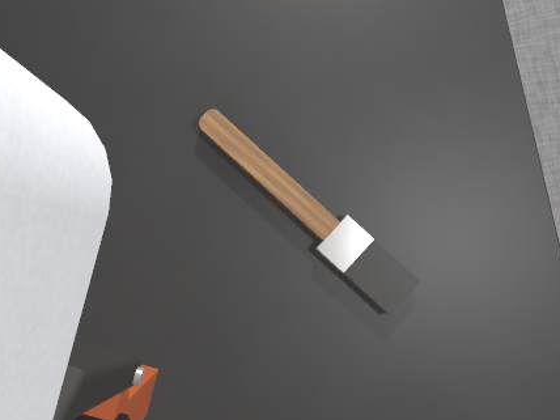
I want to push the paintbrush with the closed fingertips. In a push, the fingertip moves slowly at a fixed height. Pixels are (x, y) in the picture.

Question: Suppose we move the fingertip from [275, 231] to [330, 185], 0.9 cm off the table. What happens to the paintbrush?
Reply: It slides, and turns clockwise by about 30° (seen from above).
